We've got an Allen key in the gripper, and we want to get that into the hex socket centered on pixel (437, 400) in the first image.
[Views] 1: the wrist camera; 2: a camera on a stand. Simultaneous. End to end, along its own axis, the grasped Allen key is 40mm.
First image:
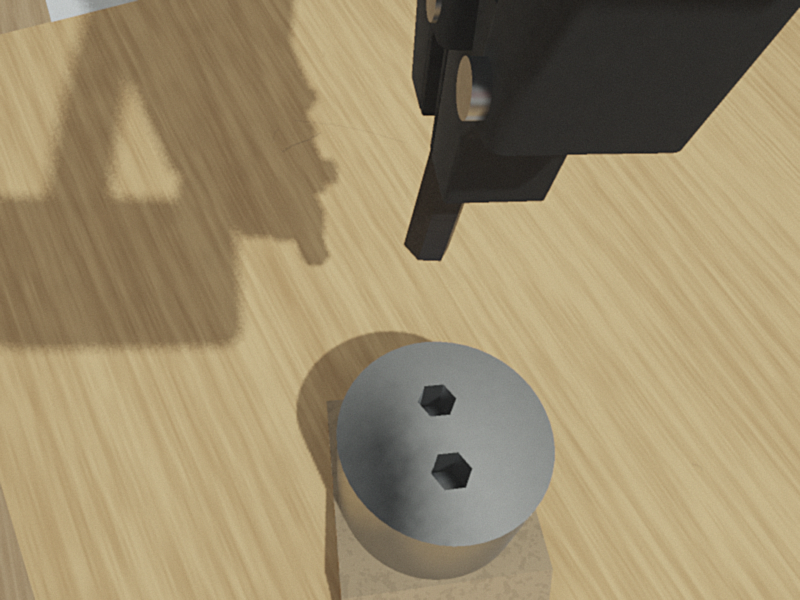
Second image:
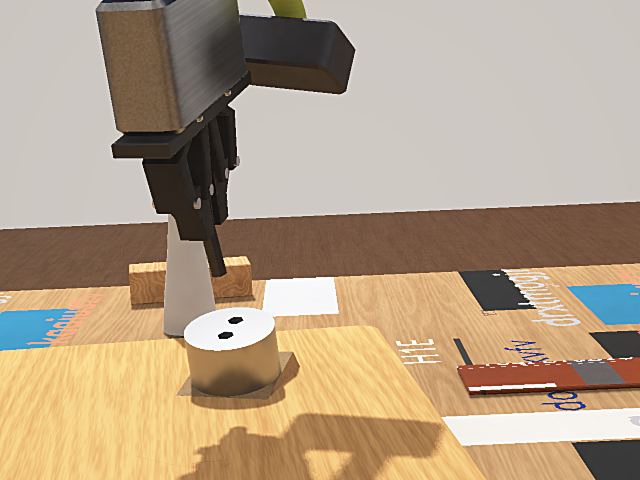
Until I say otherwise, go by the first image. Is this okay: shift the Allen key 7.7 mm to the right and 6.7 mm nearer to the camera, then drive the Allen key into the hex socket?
Not yet. Swing the Allen key's back end 6° to the left, pivoting on its tip. Then make that move, and push it straight in.
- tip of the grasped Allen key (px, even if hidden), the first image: (425, 247)
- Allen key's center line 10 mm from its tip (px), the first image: (440, 200)
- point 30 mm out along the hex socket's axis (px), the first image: (462, 308)
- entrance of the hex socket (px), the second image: (225, 335)
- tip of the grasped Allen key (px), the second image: (219, 274)
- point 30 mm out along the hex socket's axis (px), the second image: (216, 275)
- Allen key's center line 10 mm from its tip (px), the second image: (213, 253)
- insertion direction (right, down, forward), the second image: [0.10, 0.91, 0.39]
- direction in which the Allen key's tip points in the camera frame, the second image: [0.20, 0.91, 0.35]
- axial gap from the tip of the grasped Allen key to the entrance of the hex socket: 34.8 mm
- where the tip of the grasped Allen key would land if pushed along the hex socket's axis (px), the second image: (229, 345)
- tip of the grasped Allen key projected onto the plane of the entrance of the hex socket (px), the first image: (406, 364)
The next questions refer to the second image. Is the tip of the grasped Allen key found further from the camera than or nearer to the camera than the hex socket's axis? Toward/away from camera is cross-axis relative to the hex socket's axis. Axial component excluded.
nearer
